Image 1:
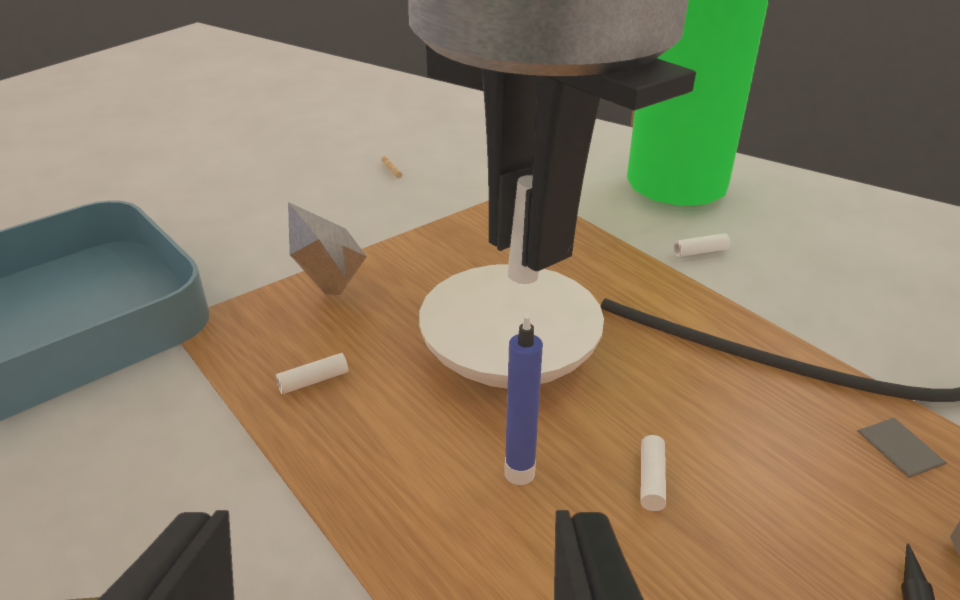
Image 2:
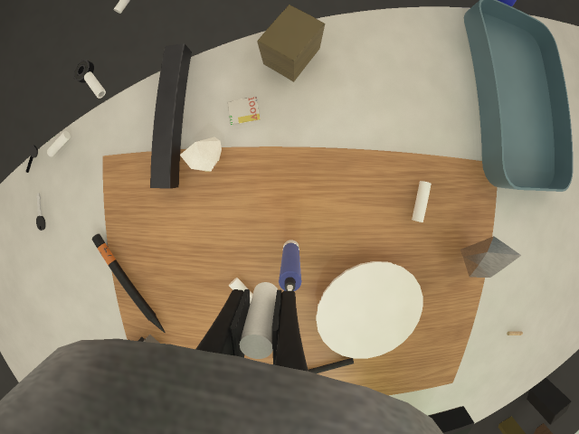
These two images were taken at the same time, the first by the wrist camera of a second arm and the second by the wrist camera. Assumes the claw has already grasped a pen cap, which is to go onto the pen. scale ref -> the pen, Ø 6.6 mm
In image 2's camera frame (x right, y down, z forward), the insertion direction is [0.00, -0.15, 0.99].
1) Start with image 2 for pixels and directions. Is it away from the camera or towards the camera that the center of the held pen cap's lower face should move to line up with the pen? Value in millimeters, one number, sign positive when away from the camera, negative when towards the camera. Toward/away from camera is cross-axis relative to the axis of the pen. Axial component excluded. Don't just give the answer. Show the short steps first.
Image 2: leading end at [266, 292], pen at [289, 290]
Image 1: leading end at [522, 276], pen at [527, 317]
Let g be the gap along the axis, d the offset away from image 2's camera, and s the offset to the right in image 2
s ≈ -11.3 mm
In image 2 it looks 1.2 mm out along the axis: 0.42 g + 0.91 d + 0.08 s = 1.2
In image 1 it looks 14.2 mm out along the axis: 0.8 g + 0.36 d + 0.48 s = 14.2
Solving: g = 29.6 mm, d = -11.4 mm
Answer: 11.4
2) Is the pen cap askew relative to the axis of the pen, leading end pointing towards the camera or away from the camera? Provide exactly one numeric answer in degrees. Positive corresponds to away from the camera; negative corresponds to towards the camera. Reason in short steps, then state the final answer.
If it were straight, the pen cap would be seen about 26° from end-on
It's seen about 31° from end-on
Its rear end leans 31 - 26 = 5° away from the camera, so its leading end points towards the camera
Answer: -5
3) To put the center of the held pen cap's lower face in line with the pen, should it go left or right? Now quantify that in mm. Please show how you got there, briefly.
Leading end at [266, 292], pen at [289, 290]
Gap along the axis ≈ 29.7 mm
Pushed straight on, it lands at [271, 269]
Its miss has a component of 20.7 px left
Scale that way ≈ 1.84 px/mm
Offset = 20.7 / 1.84 = 11.2 mm
Answer: 11.2 mm right
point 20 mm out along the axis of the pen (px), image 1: [529, 274]
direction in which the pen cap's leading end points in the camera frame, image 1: [-0.08, 0.84, 0.54]
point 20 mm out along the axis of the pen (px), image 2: [289, 307]
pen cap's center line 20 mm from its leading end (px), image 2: [261, 319]
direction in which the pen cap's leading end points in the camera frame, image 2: [0.00, -0.25, 0.97]
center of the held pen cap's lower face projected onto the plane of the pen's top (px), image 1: [519, 342]
